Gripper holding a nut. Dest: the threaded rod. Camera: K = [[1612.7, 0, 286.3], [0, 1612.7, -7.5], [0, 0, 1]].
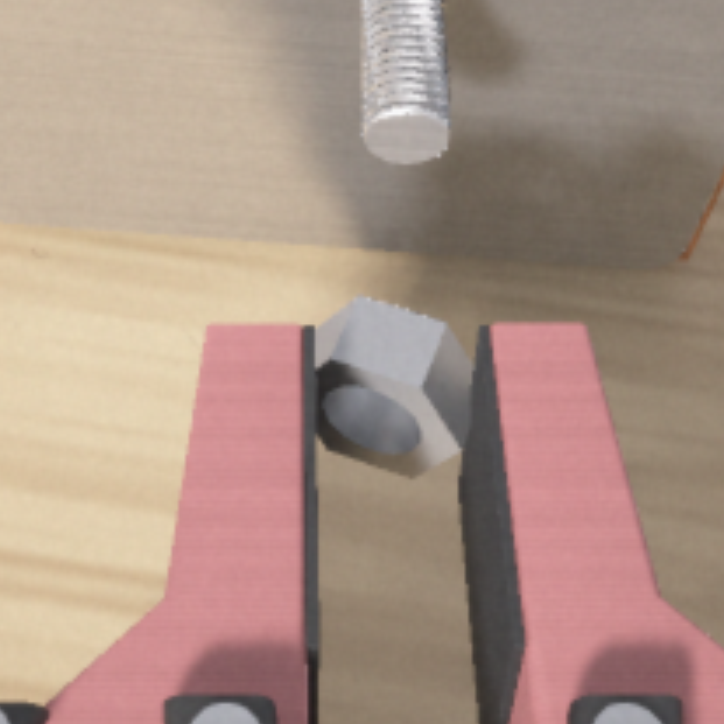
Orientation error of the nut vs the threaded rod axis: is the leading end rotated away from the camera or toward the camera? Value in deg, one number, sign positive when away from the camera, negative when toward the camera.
6
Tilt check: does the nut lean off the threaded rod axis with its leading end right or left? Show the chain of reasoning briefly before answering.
Leading end at [399, 354]
10 mm back along its center line: [358, 453]
If it were straight, that would be at [401, 467]
The difference has a component of 42.6 px left
At about 12.82 px/mm, that's 42.6 / 12.82 = 3.3 mm
Its tail end leans asin(3.3 / 10) = 19° that way, so its leading end points right
So: Right
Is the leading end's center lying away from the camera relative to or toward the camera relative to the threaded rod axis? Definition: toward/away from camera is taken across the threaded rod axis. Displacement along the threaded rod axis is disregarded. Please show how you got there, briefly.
Leading end at [399, 354], threaded rod at [406, 138]
Gap along the axis ≈ 18.0 mm
Pushed straight on, it lands at [396, 177]
Its miss has a component of 38.5 px away from the camera
Scale that way ≈ 6.84 px/mm
Offset = 38.5 / 6.84 = 5.6 mm
So: Away
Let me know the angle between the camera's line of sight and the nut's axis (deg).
56°
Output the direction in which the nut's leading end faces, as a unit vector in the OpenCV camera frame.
[0.37, -0.62, 0.69]
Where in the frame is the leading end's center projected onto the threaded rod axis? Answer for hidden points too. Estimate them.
[410, 317]
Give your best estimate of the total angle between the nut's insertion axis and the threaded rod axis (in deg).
20°
